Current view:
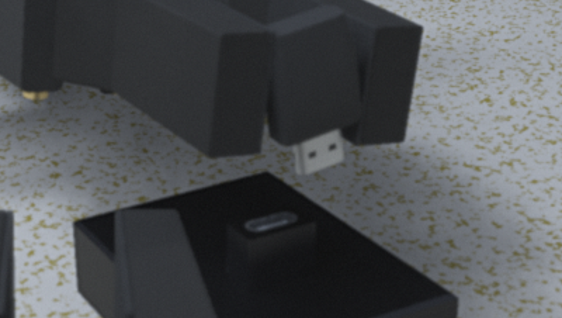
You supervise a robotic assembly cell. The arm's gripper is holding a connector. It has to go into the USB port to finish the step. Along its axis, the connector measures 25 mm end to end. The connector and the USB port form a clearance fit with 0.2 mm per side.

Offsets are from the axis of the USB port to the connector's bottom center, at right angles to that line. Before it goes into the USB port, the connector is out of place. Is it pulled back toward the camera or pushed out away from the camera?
Pulled back
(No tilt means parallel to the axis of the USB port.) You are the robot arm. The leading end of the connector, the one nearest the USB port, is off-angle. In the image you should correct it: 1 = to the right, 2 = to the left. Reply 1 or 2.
2
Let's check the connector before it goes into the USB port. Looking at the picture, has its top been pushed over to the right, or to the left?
Left
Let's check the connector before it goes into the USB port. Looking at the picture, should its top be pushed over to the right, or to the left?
Right
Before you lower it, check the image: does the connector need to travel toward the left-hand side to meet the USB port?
Yes
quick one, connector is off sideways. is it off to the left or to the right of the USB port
to the right
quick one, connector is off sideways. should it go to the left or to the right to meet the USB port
to the left
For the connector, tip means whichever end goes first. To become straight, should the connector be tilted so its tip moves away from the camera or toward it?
It should be tilted so its tip moves toward the camera.
